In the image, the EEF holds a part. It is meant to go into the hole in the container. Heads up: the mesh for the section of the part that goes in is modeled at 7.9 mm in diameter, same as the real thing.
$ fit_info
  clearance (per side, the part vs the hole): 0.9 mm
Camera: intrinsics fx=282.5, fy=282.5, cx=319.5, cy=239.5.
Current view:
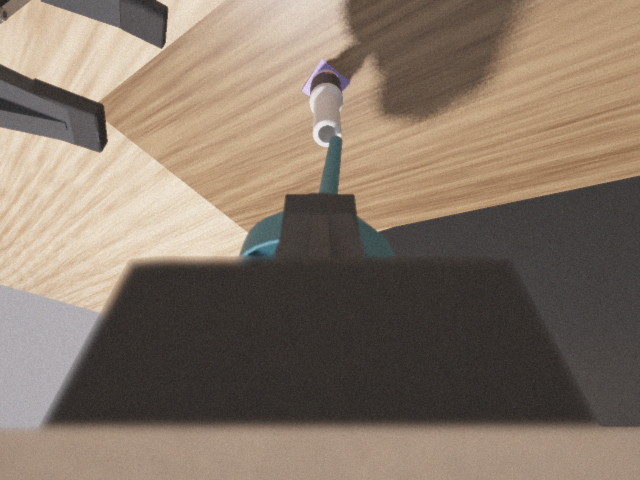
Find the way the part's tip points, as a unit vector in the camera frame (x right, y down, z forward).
[0.12, -0.76, 0.64]
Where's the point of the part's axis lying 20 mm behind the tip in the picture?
[332, 166]
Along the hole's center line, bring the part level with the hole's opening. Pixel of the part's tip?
[335, 132]
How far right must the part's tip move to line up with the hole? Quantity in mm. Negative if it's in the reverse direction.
-4
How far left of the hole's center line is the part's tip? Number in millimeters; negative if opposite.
-4
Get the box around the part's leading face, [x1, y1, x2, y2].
[329, 135, 342, 147]
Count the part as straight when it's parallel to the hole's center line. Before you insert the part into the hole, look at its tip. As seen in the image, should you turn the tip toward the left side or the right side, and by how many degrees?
The left side, 7 degrees
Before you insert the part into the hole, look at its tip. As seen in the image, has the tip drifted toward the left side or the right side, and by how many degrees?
The right side, 7 degrees
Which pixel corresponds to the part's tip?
[335, 141]
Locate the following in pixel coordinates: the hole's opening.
[327, 134]
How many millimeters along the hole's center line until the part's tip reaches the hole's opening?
8 mm
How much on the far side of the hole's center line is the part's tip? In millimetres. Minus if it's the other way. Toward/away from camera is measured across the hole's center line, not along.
-1
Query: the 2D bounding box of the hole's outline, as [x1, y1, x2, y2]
[317, 125, 336, 143]
